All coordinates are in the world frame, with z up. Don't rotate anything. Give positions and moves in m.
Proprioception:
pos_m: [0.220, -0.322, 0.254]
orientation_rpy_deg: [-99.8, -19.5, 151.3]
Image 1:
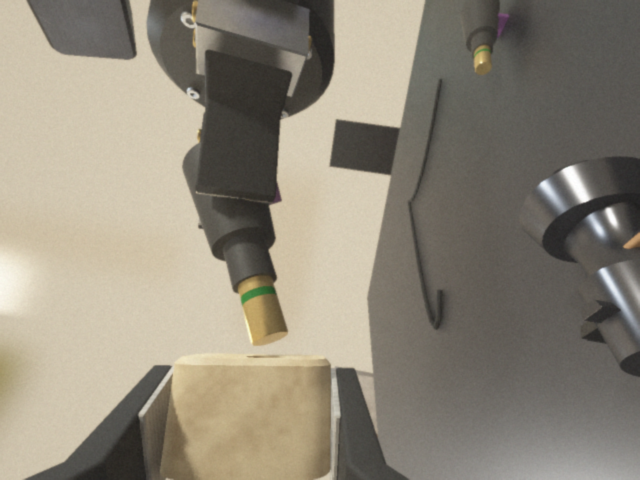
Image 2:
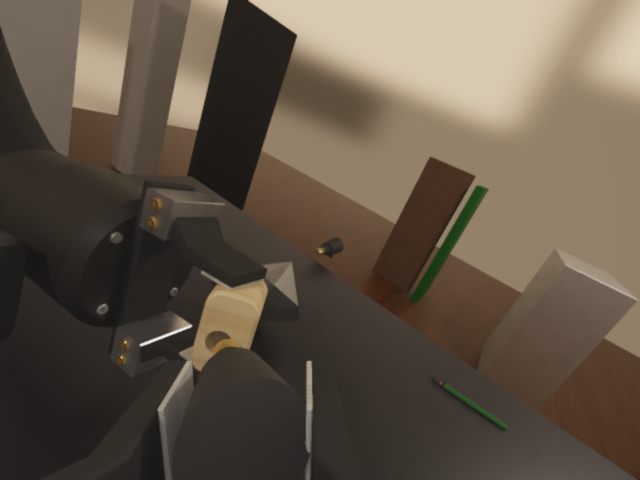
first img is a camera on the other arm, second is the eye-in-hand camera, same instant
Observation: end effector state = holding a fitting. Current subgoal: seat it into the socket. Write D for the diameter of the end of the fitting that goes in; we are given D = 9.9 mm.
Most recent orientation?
[-99.8, -19.5, 151.3]
